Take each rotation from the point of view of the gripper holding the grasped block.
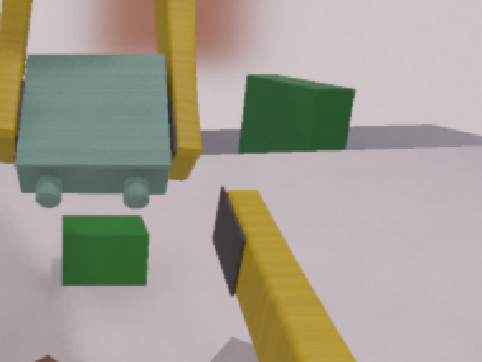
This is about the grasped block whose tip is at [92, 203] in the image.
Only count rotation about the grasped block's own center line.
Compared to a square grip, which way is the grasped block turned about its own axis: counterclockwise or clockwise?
clockwise
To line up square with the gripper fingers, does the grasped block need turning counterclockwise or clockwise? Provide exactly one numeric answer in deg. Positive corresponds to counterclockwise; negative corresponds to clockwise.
9
